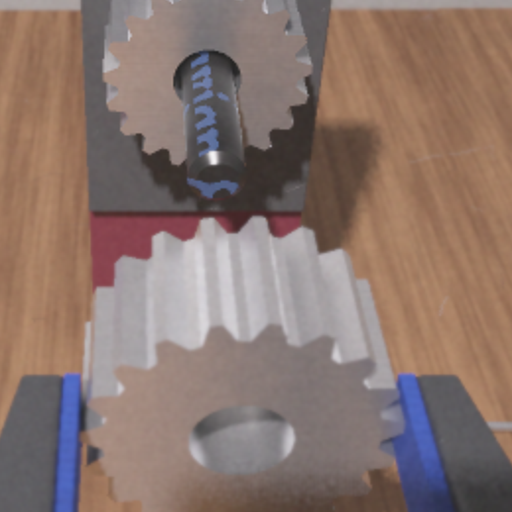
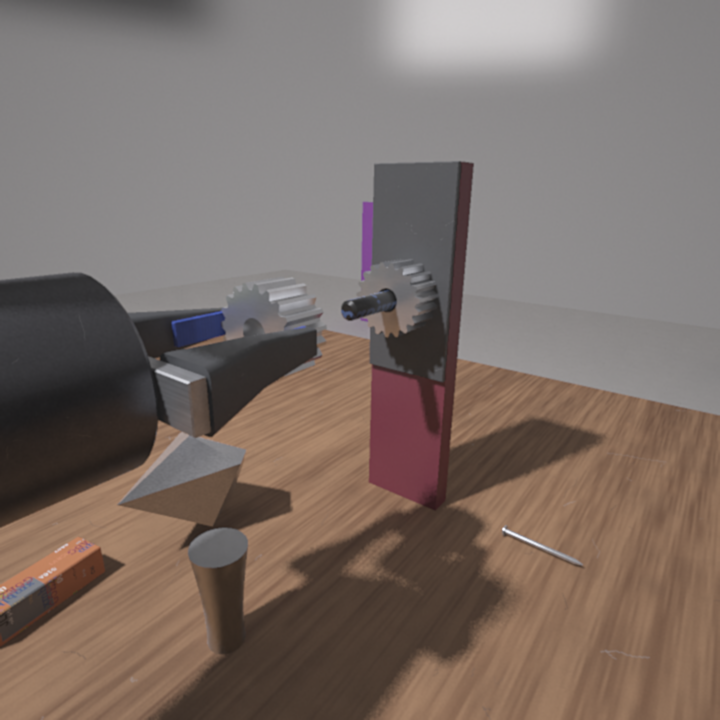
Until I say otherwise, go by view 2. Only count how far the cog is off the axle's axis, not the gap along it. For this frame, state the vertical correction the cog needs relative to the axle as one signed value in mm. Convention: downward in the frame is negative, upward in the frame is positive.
-1 mm

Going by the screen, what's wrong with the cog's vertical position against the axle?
It's high
